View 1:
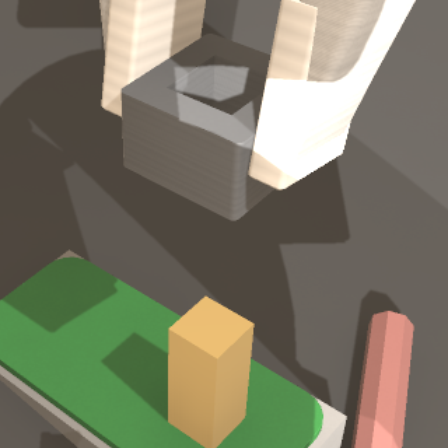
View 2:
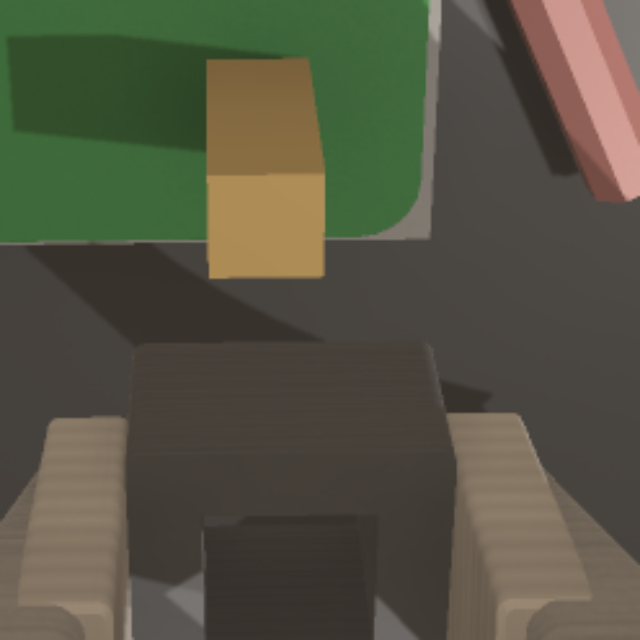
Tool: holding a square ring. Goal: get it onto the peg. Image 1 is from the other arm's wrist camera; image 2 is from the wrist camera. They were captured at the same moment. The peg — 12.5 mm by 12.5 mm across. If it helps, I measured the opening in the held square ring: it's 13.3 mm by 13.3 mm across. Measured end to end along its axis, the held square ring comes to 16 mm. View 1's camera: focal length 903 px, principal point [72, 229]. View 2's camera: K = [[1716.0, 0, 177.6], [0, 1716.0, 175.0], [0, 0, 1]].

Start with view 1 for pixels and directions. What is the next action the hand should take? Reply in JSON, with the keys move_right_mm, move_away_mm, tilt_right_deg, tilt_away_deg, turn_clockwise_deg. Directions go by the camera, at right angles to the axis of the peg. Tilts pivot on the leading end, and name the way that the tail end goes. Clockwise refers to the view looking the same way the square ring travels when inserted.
{"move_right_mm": 0.0, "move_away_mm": -0.3, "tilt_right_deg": 0, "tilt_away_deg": 0, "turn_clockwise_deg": 0}
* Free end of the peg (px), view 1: [211, 326]
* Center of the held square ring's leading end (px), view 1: [219, 160]
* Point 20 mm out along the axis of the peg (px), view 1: [214, 255]
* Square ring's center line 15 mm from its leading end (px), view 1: [222, 87]
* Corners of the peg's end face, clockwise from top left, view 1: [168, 328], [205, 295], [254, 323], [217, 358]
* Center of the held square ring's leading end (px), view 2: [281, 462]
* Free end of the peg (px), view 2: [266, 226]
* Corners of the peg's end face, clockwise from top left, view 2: [206, 175], [325, 173], [323, 276], [208, 278]
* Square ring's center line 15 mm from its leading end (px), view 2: [289, 578]
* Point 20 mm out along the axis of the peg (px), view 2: [273, 325]
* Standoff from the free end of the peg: 42.6 mm
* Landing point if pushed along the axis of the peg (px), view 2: [264, 224]
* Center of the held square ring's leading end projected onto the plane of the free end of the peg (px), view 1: [211, 325]
